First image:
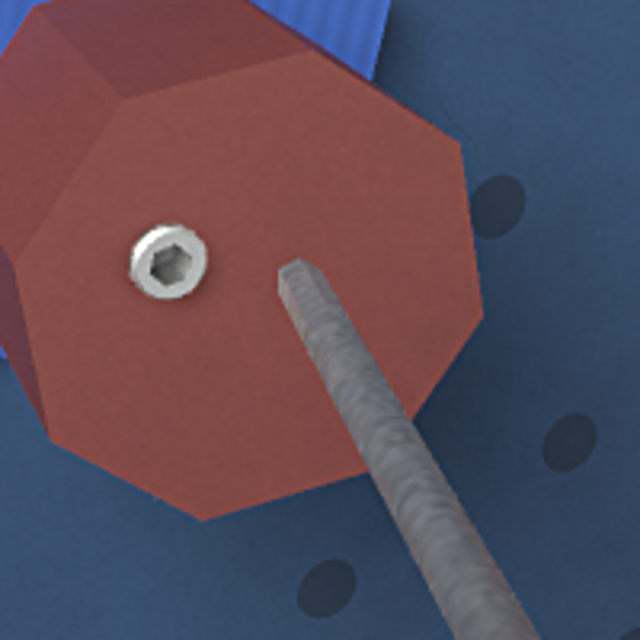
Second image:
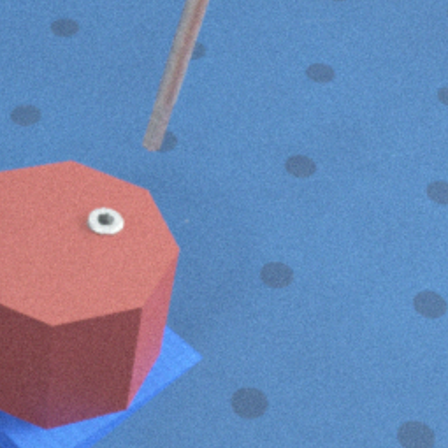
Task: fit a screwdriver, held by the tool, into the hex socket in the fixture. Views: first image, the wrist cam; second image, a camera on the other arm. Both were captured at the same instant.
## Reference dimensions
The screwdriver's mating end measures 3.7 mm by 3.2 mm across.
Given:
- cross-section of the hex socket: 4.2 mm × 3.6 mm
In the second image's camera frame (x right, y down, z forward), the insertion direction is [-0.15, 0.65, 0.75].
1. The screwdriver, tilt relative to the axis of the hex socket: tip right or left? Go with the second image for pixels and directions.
Left
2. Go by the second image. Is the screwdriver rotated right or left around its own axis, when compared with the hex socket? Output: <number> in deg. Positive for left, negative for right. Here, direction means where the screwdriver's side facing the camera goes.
-10
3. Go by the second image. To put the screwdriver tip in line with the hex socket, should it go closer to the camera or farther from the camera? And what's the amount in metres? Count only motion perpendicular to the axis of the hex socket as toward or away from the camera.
Farther, 0.006 m
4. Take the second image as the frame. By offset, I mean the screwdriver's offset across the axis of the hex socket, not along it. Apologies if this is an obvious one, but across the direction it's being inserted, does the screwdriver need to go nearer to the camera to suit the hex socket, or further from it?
further
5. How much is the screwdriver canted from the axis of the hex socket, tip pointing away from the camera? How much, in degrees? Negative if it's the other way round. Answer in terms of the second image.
-8
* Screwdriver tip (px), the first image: (298, 279)
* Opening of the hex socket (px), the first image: (170, 265)
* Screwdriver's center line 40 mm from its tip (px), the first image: (437, 530)
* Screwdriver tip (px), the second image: (150, 146)
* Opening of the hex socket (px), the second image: (105, 219)
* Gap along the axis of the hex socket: 0.025 m
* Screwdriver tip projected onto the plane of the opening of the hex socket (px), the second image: (136, 245)
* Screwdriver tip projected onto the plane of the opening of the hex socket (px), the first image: (191, 168)
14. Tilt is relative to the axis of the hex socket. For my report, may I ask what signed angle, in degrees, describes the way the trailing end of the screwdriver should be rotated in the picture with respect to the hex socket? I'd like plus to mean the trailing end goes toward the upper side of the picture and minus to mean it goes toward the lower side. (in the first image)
-3°
